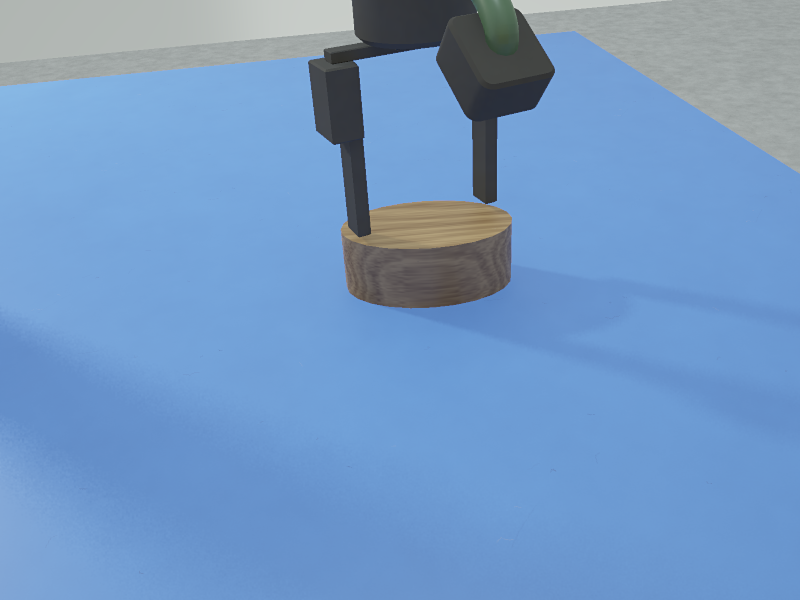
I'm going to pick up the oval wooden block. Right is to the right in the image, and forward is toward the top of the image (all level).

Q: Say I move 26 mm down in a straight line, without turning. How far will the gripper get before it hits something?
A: About 4 mm
